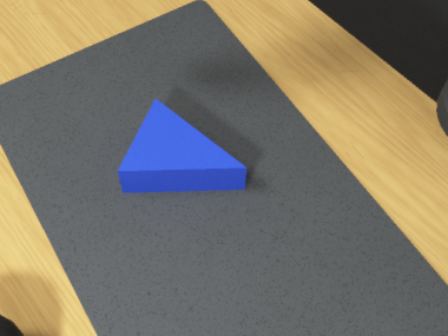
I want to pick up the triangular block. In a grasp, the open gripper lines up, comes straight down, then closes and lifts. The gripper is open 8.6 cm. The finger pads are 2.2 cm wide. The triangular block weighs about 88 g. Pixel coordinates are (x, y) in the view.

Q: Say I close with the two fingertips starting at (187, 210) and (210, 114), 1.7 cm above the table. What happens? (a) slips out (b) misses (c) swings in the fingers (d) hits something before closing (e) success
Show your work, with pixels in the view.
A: Way in: clear.
The fingers overlap it by 1.6 cm from their tips.
Width at the pads: 3.9 cm
Once gripped, the pads press on it about 20° from head-on.
Weight: about 88 g
Center of mass: (174, 156), 1.9 cm horizontally from the middle of where it's gripped
The pads can hold that.
Answer: e
